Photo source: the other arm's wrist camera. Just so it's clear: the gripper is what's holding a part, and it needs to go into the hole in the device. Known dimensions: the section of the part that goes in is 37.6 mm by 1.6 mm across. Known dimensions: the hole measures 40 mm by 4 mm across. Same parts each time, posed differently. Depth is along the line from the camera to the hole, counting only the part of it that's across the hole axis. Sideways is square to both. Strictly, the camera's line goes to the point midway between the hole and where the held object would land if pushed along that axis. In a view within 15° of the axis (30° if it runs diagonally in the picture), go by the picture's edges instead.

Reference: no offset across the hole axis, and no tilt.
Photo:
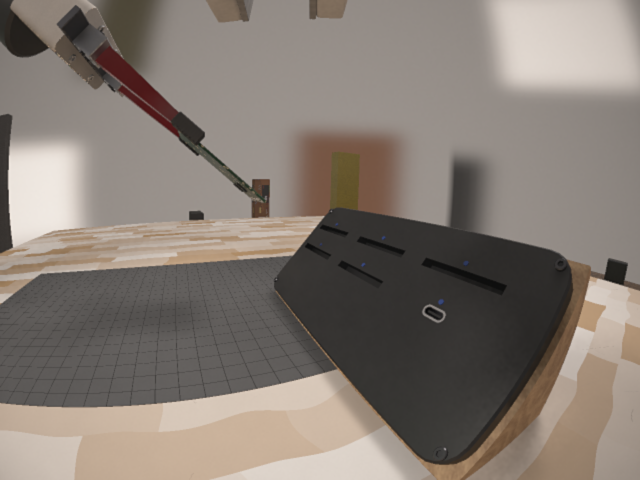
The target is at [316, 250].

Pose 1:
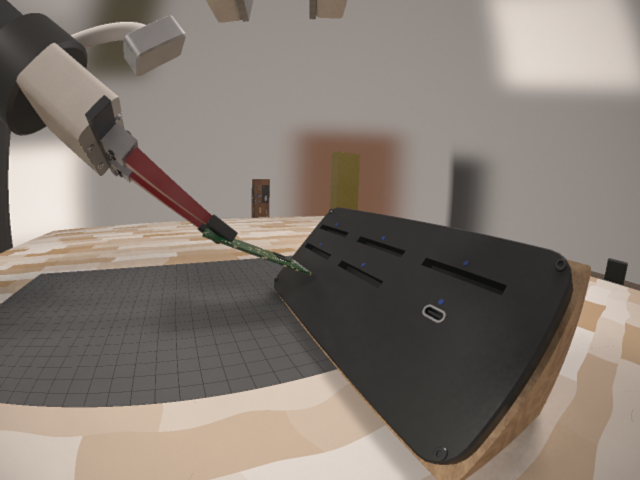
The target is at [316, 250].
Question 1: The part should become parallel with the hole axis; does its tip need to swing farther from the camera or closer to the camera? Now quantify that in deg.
farther, 4 degrees

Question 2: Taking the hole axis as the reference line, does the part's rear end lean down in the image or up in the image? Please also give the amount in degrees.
down, 18 degrees

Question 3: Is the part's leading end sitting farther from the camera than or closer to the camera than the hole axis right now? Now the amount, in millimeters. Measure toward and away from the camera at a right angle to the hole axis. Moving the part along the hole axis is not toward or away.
closer, 7 mm
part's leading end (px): [301, 267]
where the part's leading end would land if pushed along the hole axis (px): [306, 270]
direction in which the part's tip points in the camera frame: [0.87, 0.34, 0.36]

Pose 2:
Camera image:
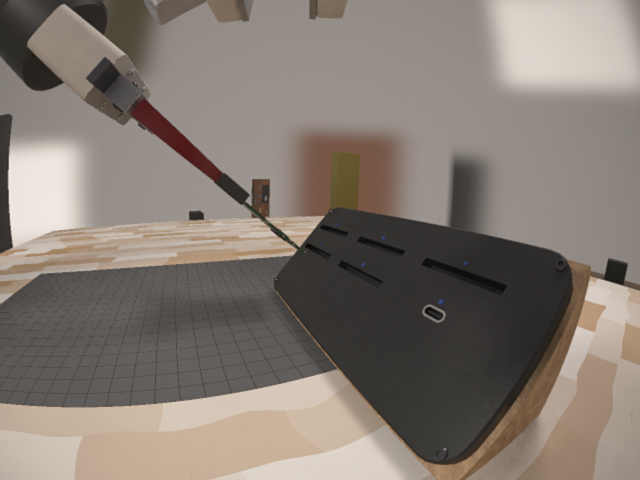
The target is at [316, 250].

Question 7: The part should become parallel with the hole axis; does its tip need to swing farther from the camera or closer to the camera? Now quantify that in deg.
farther, 4 degrees
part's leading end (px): [296, 247]
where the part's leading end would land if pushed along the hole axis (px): [310, 259]
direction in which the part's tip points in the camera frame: [0.71, 0.61, 0.36]

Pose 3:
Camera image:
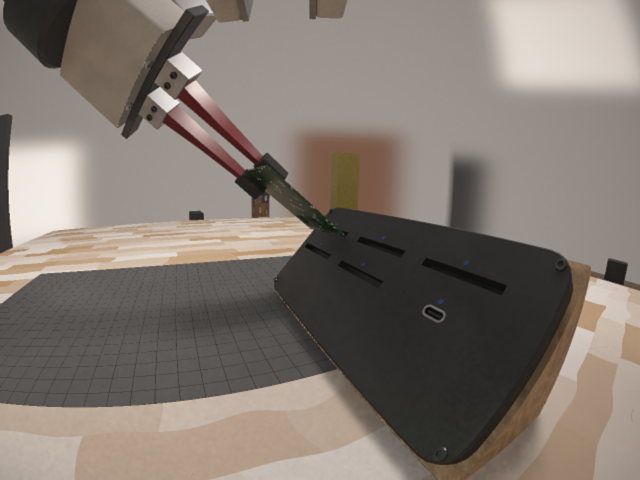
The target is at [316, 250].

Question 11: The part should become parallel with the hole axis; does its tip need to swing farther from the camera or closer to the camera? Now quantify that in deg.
closer, 8 degrees

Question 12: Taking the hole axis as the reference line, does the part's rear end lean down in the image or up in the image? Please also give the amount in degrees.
down, 2 degrees
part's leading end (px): [326, 231]
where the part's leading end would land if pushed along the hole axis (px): [329, 234]
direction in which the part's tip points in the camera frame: [0.66, 0.53, 0.54]

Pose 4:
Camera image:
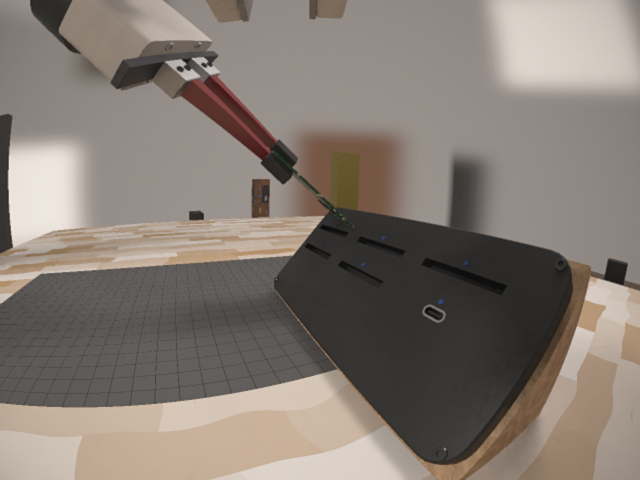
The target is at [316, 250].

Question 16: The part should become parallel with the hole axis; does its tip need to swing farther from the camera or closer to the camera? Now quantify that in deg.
farther, 2 degrees

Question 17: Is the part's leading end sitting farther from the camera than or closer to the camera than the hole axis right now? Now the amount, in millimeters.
closer, 1 mm
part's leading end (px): [343, 220]
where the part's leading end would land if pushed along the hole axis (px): [344, 221]
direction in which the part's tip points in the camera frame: [0.70, 0.60, 0.38]

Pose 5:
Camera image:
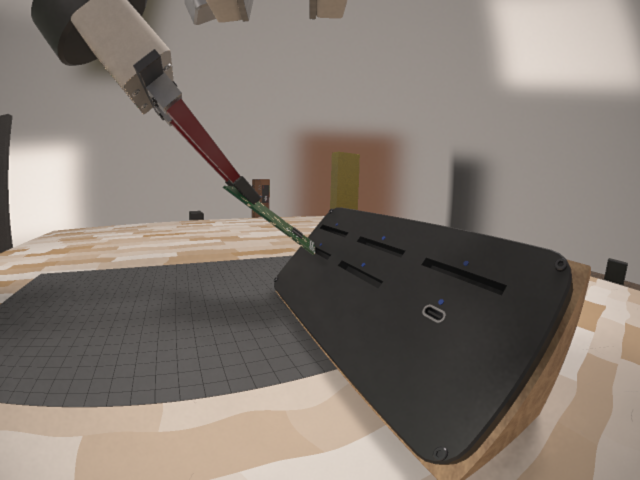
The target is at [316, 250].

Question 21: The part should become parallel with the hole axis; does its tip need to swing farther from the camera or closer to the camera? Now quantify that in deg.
farther, 18 degrees

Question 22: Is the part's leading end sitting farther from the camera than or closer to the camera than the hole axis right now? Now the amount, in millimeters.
closer, 9 mm
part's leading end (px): [313, 248]
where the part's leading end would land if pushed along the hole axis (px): [321, 254]
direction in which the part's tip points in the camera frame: [0.80, 0.59, 0.12]

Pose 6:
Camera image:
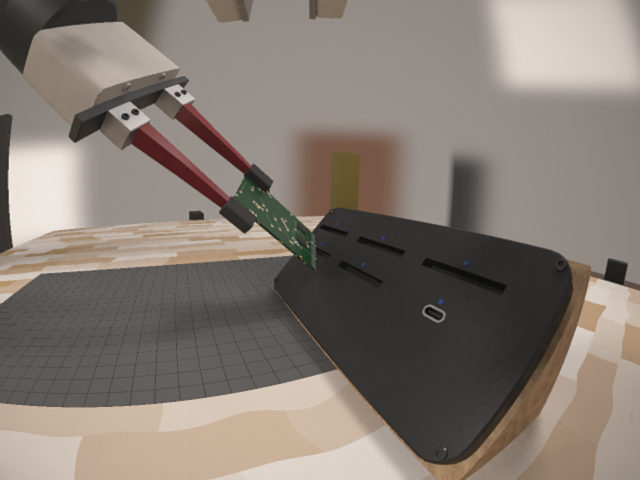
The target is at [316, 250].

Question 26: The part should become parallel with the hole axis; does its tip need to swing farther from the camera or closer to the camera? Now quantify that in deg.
closer, 2 degrees

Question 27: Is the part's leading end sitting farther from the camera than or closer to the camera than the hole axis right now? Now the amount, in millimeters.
closer, 3 mm
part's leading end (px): [314, 251]
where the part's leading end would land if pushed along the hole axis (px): [316, 253]
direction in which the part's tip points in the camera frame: [0.67, 0.59, 0.45]

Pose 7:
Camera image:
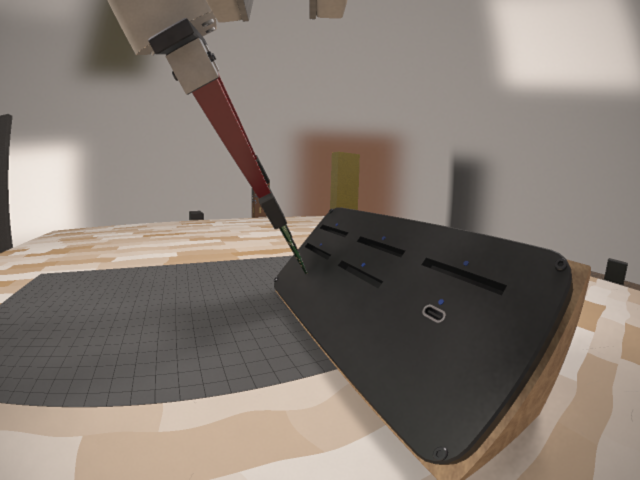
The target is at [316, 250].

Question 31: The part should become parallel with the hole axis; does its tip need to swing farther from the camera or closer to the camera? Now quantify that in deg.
closer, 21 degrees

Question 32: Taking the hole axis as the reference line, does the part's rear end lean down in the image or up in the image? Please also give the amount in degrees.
up, 16 degrees

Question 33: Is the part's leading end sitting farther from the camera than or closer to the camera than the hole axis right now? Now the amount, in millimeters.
farther, 5 mm
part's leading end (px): [298, 255]
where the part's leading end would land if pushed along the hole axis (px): [304, 259]
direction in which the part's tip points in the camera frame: [0.32, 0.66, 0.68]
